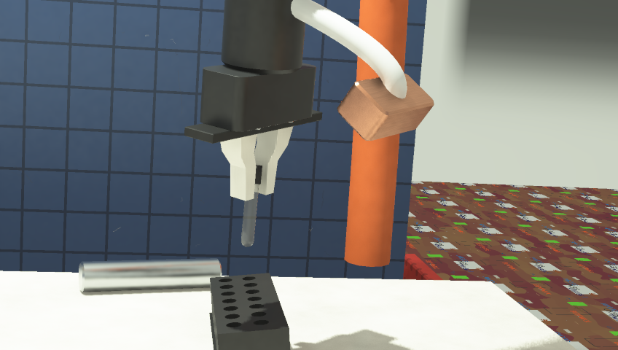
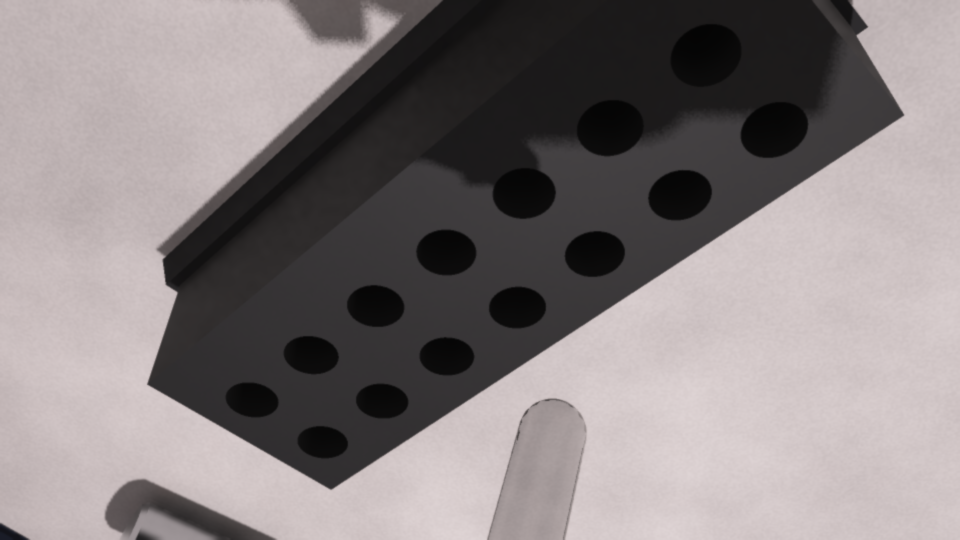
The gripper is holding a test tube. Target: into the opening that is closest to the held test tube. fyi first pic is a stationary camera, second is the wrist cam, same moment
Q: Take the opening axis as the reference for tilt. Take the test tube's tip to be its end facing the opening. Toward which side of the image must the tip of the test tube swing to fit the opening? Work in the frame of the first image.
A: Right

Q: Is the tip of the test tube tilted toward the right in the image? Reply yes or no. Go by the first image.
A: no

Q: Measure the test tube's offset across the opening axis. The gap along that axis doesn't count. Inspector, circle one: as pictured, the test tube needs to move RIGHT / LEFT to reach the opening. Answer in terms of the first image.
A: Right

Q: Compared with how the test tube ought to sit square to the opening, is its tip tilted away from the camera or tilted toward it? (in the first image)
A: Toward it

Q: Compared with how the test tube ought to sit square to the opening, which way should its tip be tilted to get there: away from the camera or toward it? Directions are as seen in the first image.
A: Away from the camera

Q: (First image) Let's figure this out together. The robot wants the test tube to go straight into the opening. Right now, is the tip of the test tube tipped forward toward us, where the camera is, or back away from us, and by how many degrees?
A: Forward toward us, 11.4 degrees.
